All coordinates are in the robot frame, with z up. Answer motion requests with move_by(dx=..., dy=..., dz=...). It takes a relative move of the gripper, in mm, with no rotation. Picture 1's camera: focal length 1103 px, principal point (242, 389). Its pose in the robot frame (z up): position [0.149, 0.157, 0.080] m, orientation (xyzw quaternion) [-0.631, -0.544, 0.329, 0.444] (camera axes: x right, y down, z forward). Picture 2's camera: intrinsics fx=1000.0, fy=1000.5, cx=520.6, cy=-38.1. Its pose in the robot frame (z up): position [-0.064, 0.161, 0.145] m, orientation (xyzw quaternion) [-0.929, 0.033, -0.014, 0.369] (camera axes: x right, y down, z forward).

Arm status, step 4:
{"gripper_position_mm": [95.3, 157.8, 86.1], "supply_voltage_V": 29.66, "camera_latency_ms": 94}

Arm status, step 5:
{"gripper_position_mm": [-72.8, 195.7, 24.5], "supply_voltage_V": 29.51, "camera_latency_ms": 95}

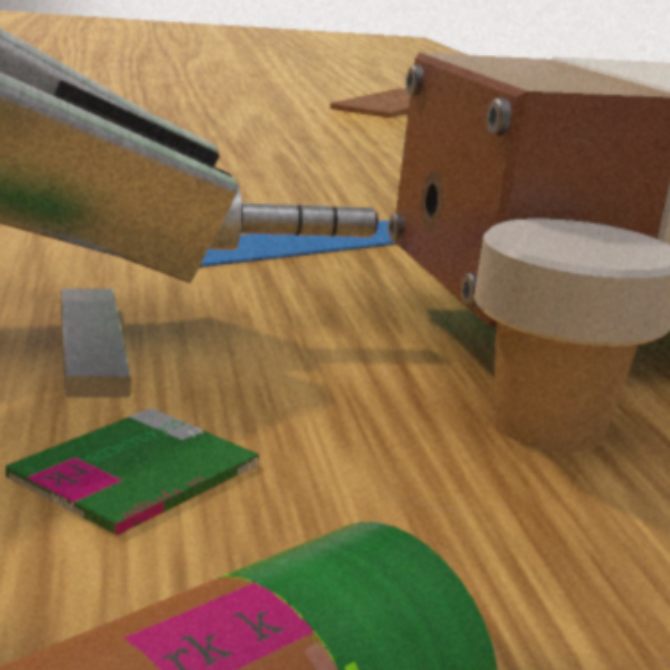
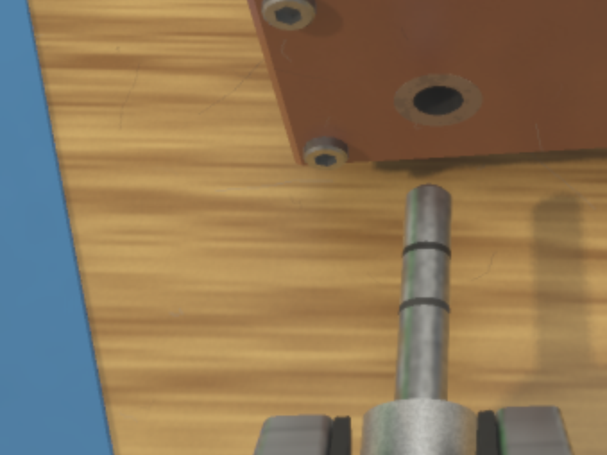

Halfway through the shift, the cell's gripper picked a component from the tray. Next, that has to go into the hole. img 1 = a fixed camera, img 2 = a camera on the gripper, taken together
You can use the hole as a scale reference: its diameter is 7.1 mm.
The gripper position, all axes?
[-72.8, 195.7, 24.5]
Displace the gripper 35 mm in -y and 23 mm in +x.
move_by(dx=23.0, dy=-35.0, dz=0.0)
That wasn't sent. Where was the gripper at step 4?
[95.3, 157.8, 86.1]
